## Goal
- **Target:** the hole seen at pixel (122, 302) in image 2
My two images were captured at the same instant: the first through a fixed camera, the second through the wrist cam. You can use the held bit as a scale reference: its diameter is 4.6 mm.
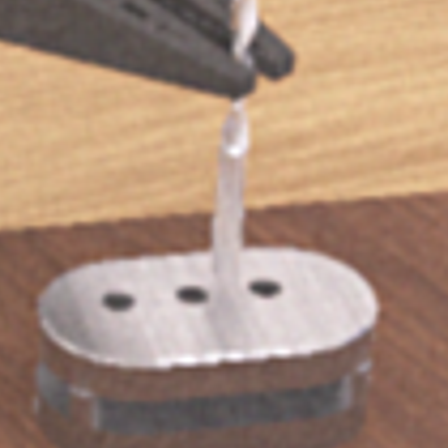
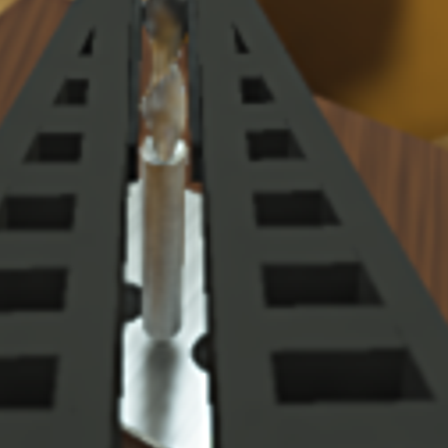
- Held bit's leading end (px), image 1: [224, 273]
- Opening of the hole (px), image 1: [265, 288]
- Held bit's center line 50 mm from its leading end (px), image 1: [242, 17]
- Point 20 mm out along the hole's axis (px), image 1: [272, 188]
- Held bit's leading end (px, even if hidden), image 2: [162, 325]
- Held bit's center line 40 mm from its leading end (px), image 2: [164, 33]
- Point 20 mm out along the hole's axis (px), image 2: [119, 171]
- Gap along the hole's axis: 2.4 mm
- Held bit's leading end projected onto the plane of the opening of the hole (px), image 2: [162, 341]
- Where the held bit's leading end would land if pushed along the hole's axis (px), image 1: [223, 285]

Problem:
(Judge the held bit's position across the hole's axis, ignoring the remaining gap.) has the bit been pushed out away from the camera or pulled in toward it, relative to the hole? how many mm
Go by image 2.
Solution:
pulled in toward the camera, 5.3 mm

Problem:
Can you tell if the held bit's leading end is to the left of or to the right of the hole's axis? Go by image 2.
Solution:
Right

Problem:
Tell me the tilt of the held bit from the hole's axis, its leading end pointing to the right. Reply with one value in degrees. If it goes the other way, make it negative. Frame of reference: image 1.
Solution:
0
